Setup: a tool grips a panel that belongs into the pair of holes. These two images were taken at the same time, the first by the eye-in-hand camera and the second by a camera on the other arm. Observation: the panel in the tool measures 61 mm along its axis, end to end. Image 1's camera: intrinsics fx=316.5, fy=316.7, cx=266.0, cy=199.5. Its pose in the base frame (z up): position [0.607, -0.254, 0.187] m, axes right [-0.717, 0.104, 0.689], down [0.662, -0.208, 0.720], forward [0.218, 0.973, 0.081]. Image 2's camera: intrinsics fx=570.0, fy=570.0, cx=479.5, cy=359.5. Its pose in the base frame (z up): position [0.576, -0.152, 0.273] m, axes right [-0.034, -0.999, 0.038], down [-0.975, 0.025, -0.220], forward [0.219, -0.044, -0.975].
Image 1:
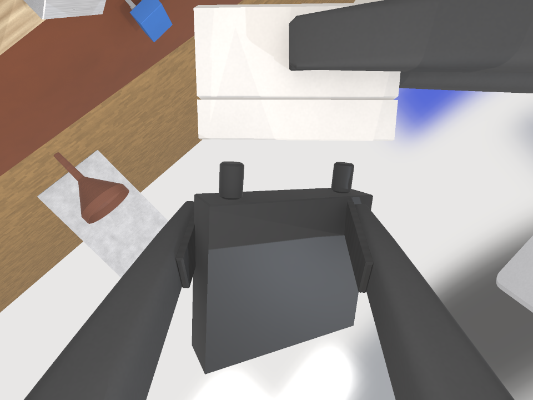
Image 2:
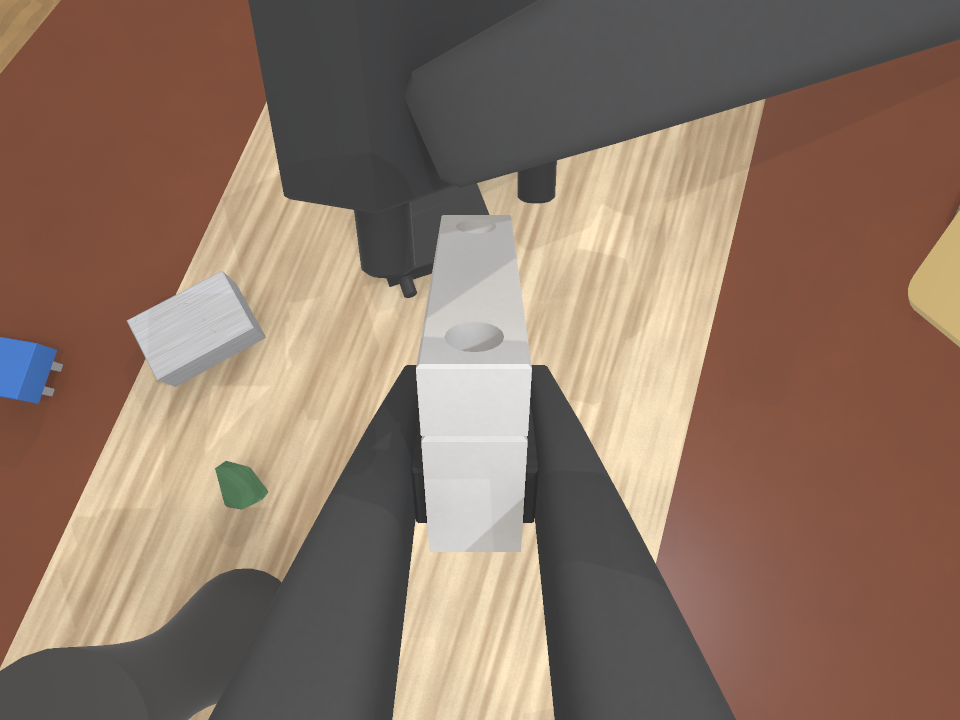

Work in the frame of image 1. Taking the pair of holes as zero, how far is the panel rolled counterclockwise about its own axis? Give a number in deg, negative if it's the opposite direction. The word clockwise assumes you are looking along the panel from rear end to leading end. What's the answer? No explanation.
-31.8
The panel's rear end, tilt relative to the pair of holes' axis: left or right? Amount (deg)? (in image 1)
3.6 degrees left
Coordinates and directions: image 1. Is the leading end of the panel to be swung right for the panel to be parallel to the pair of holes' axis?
No
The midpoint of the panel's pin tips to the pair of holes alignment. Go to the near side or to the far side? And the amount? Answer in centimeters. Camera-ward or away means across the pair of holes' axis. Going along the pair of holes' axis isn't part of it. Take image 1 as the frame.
0.0 cm
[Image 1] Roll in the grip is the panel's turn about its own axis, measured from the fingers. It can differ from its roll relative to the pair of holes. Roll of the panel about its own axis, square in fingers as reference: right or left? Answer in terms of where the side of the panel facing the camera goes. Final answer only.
Right
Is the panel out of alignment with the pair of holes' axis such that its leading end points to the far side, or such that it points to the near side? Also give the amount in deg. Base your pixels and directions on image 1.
0.8 degrees to the near side
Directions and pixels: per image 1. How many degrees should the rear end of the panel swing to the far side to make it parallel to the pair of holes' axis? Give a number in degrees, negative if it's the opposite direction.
-0.8
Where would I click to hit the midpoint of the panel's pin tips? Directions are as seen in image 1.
(293, 162)
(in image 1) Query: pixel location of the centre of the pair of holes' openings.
(294, 139)
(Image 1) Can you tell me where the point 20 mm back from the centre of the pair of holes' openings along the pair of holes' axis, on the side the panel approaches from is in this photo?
(292, 203)
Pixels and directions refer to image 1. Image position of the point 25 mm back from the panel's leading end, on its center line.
(287, 239)
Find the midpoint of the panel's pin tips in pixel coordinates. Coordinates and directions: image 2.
(475, 228)
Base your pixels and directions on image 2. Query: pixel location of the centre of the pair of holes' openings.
(475, 270)
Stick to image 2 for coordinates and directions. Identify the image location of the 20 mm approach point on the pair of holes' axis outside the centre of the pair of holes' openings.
(474, 140)
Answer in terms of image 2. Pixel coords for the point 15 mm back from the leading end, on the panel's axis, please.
(472, 123)
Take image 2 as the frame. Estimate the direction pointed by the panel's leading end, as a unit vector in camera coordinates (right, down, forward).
[0.02, 0.87, 0.49]
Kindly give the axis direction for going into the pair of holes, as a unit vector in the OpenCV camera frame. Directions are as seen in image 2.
[0.00, 0.84, 0.55]
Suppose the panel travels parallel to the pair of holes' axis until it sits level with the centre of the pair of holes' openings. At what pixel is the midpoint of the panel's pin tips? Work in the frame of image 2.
(475, 271)
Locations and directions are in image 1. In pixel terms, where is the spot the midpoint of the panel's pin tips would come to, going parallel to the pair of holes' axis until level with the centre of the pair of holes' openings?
(294, 139)
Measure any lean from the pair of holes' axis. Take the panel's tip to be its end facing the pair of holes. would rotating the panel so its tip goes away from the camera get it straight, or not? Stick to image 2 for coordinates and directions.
yes
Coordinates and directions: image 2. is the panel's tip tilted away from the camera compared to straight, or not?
no
